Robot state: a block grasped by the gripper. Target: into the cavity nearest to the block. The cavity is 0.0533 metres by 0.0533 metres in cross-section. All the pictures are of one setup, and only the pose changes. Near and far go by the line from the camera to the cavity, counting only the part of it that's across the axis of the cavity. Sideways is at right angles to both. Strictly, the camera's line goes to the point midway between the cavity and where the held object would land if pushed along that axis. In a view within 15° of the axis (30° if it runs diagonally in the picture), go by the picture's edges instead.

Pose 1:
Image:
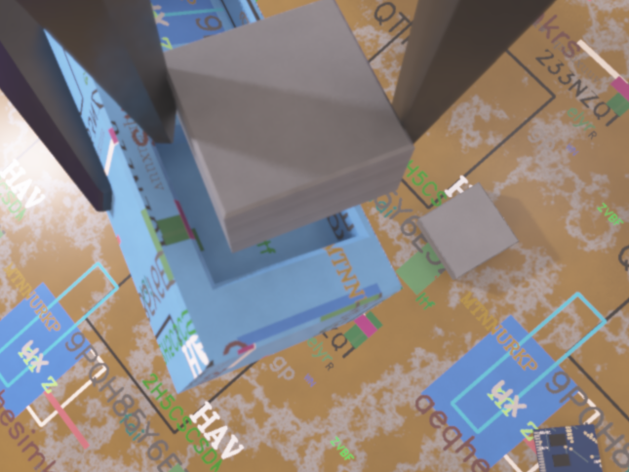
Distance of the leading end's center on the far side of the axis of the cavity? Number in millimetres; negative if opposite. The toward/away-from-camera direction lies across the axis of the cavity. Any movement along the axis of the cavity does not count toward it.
3
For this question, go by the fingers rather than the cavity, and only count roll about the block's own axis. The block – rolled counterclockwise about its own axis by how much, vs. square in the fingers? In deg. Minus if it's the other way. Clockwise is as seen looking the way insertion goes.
24
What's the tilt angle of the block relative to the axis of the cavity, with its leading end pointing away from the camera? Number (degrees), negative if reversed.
15
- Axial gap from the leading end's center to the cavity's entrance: 16 mm

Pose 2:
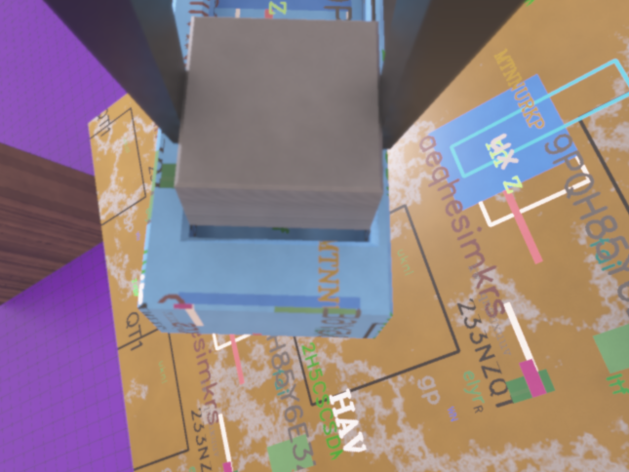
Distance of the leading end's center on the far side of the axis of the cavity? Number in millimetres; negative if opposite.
0
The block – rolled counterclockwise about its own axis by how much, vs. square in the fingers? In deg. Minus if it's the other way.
0
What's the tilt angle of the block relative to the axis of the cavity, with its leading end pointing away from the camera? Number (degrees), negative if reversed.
0
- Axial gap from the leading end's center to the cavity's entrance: 4 mm

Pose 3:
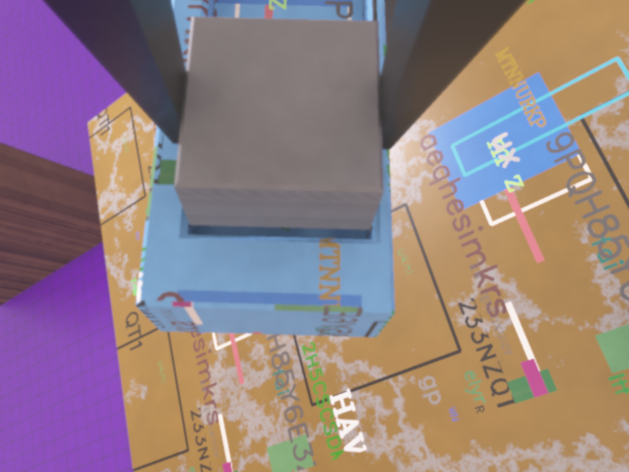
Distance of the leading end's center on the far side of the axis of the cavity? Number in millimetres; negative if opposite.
0
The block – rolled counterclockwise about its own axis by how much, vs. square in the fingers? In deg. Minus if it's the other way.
0
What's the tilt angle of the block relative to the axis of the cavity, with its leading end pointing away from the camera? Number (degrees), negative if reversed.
0
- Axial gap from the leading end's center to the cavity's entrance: 2 mm

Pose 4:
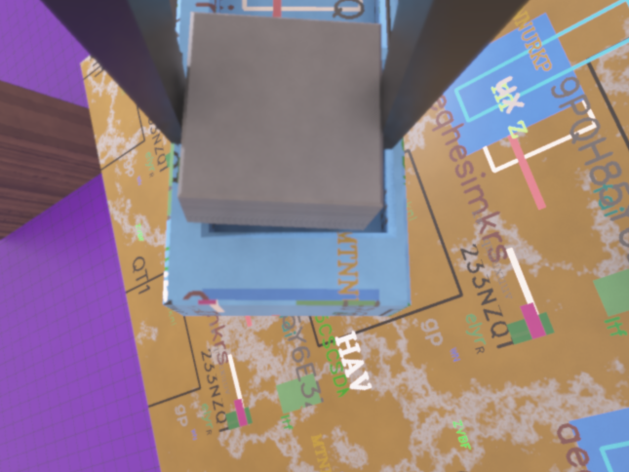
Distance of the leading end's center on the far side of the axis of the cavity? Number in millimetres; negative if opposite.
-1
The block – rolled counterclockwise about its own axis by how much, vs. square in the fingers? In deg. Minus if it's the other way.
0
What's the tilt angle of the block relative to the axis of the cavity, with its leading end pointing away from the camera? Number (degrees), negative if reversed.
0
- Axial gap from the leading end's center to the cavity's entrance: 3 mm

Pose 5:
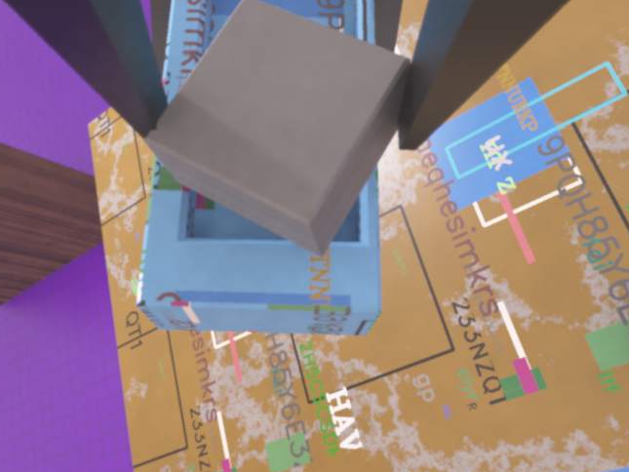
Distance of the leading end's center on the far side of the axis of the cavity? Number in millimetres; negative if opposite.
-2
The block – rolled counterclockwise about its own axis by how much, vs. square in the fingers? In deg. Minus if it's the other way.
-30
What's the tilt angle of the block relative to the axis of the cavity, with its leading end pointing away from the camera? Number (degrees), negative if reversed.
0
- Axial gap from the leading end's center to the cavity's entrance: 11 mm

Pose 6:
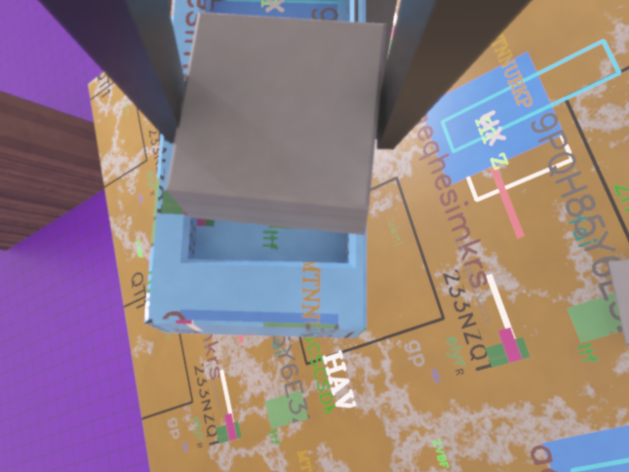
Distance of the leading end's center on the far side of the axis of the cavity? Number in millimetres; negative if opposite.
3
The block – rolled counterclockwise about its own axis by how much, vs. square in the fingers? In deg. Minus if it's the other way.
-6
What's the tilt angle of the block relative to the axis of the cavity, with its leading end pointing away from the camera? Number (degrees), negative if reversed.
0
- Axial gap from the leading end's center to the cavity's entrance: 26 mm
